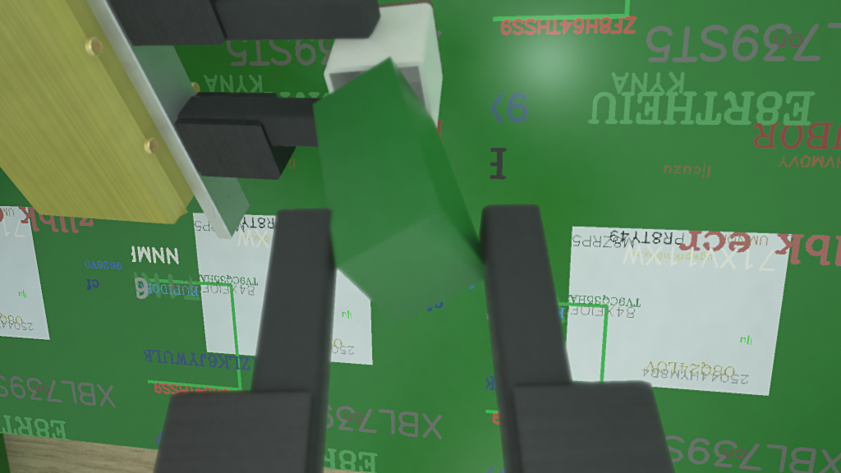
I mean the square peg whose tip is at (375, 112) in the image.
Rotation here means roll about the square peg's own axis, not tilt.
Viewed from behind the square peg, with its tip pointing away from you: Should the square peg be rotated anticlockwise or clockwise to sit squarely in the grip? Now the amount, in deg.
28.8 degrees clockwise
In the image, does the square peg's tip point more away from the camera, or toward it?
away
